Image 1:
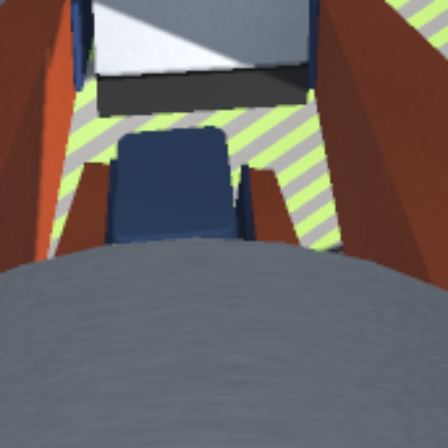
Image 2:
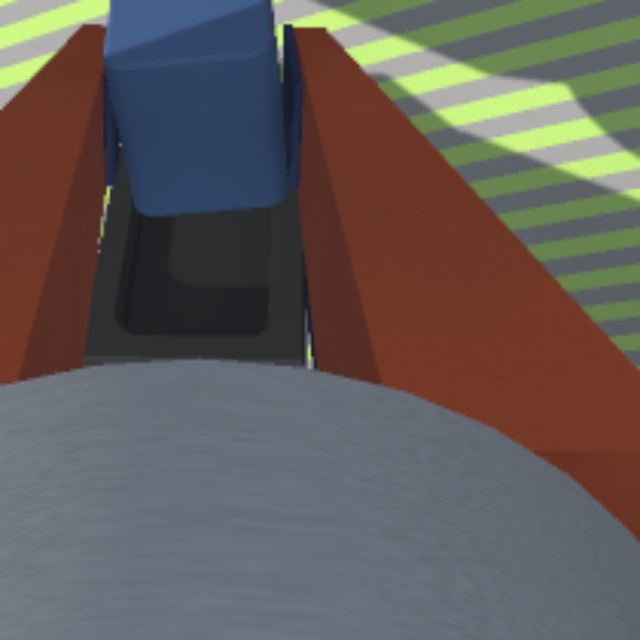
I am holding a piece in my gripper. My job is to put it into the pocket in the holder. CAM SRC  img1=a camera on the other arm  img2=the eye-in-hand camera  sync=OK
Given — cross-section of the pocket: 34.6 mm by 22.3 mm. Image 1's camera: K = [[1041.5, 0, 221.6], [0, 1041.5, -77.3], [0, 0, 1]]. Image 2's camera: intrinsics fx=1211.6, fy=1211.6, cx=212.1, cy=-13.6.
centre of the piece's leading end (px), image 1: (172, 177)
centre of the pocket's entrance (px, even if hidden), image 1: (189, 49)
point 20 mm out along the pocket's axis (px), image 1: (190, 147)
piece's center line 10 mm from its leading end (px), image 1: (176, 221)
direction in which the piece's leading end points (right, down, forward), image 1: [-0.05, -0.93, -0.36]
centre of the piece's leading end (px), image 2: (212, 133)
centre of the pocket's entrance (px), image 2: (201, 242)
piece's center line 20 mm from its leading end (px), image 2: (194, 24)
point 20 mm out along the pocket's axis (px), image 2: (192, 152)
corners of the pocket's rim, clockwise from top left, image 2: (145, 166), (273, 167), (266, 330), (119, 328)
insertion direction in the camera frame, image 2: [0.06, 0.81, 0.58]
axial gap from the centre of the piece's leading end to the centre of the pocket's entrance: 25.1 mm
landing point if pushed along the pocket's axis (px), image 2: (222, 249)
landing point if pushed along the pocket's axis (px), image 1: (170, 54)
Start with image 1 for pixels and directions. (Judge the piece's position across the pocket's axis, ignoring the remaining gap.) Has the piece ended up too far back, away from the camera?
No
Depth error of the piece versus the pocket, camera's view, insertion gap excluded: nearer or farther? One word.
nearer
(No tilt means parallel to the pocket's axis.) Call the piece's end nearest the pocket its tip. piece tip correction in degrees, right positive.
3
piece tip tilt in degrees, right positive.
-3
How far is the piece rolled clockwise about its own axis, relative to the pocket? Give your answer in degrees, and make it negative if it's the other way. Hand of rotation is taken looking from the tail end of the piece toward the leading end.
-4
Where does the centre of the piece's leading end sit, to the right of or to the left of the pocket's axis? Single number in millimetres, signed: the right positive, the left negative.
-3.3
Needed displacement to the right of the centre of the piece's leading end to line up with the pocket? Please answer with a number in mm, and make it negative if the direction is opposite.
3.3
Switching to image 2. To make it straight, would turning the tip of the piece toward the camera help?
No
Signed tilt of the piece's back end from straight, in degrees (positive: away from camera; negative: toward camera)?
+2°
